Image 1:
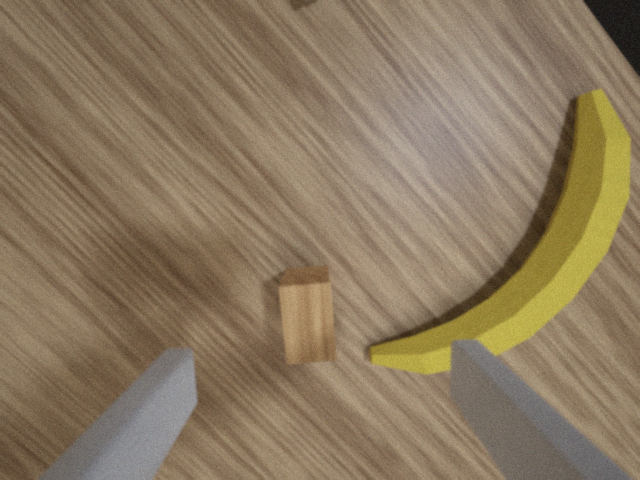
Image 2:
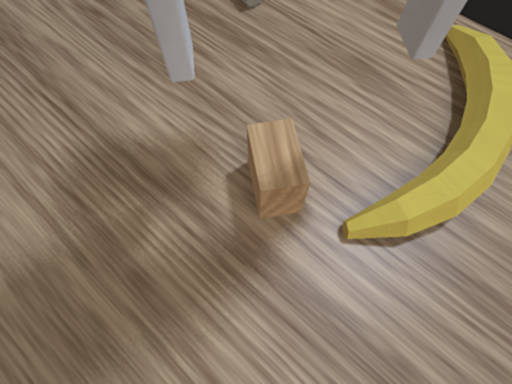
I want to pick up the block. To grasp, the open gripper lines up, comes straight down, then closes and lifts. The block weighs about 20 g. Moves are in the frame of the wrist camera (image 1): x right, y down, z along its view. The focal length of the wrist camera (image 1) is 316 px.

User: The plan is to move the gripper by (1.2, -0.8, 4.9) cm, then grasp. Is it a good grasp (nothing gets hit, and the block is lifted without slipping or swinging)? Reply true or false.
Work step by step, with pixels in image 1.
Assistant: Open fingertips: (265, 311) and (431, 306)
Their height above the table: 4.1 cm
Way in: clear.
Between the pads: nothing. They close 0.4 cm short of it.
Answer: false
